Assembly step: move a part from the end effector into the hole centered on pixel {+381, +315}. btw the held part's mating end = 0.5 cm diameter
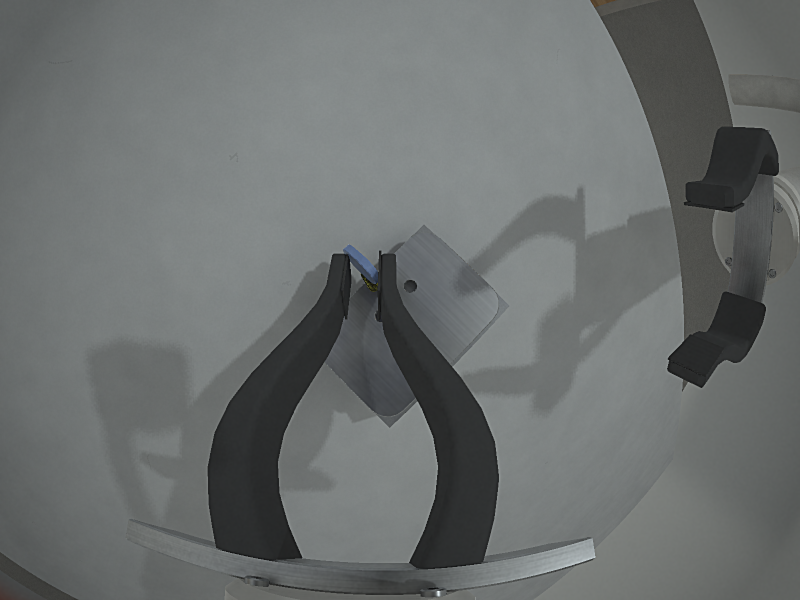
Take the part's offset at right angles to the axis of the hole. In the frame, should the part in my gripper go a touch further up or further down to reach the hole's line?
down
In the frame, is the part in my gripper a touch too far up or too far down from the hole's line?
up
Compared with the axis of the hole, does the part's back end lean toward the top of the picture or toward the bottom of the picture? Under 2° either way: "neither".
Up
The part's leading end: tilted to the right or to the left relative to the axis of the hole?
Right
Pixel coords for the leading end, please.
[374, 286]
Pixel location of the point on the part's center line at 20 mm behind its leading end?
[359, 260]
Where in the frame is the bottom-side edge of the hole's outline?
[381, 322]
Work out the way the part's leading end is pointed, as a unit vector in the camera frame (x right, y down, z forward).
[0.21, 0.44, 0.87]
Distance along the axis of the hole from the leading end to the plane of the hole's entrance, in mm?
Unclear from nearly end-on: roughly 0 to 7 mm. A side view would settle it.
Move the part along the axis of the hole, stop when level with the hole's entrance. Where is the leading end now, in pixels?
[375, 287]
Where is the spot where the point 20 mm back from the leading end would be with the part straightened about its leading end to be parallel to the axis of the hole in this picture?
[367, 277]
